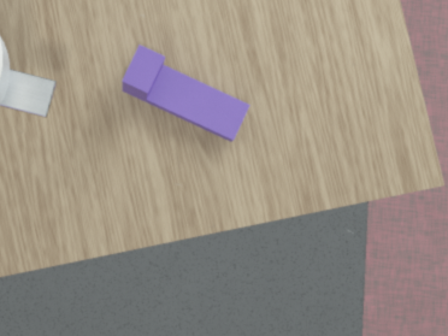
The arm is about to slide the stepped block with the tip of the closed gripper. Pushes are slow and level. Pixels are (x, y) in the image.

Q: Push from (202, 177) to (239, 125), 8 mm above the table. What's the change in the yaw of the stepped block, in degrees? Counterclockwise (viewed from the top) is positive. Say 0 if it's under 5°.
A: 18
